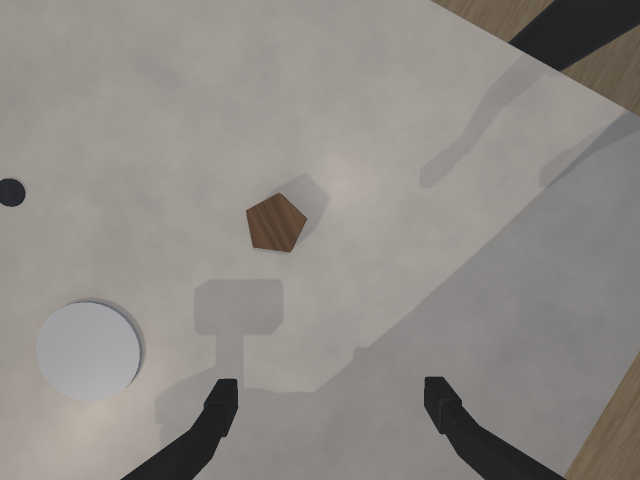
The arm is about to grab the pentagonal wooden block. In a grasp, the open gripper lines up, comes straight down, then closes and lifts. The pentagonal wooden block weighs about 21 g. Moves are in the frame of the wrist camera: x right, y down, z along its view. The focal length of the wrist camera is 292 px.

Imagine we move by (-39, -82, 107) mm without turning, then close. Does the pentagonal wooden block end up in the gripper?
Yes

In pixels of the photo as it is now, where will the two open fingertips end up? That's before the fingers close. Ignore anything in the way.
(226, 224) and (329, 224)
